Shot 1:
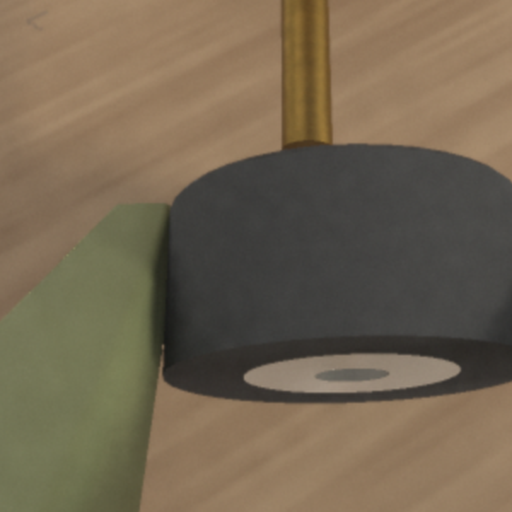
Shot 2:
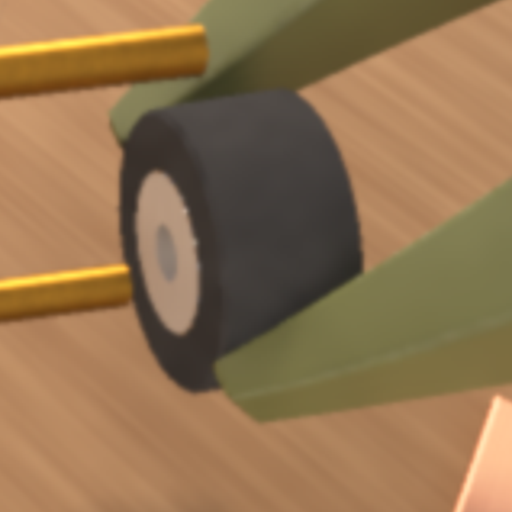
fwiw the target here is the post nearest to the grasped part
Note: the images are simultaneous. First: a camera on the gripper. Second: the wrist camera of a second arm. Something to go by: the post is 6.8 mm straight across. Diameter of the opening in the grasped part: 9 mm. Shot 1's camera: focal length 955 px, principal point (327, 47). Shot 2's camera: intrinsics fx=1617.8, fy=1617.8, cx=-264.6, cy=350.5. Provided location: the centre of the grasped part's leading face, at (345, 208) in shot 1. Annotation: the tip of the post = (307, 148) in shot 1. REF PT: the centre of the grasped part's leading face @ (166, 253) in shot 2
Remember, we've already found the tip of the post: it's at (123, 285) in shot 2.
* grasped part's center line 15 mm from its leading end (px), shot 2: (259, 237)
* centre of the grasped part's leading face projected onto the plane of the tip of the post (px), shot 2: (114, 259)
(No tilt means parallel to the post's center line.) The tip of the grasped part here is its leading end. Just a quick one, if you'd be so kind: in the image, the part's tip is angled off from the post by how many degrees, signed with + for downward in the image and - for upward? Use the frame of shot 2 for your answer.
+2°
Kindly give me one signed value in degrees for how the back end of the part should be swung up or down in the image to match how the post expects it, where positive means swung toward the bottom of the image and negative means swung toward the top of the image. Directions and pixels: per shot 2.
+2°
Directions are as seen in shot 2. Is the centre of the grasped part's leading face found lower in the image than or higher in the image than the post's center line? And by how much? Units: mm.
4.0 mm higher
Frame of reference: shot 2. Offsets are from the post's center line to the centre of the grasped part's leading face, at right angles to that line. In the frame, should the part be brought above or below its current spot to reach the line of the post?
Below
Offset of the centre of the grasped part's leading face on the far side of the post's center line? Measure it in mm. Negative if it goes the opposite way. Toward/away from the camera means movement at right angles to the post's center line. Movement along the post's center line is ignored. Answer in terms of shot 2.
2.5
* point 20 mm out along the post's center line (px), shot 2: (248, 268)
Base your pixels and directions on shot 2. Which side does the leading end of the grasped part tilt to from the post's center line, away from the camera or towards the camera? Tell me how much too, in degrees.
2° away
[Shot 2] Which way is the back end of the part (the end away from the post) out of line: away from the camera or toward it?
Toward it
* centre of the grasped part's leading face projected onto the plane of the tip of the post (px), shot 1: (343, 147)
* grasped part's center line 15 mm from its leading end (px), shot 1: (350, 326)
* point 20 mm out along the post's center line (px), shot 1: (310, 301)
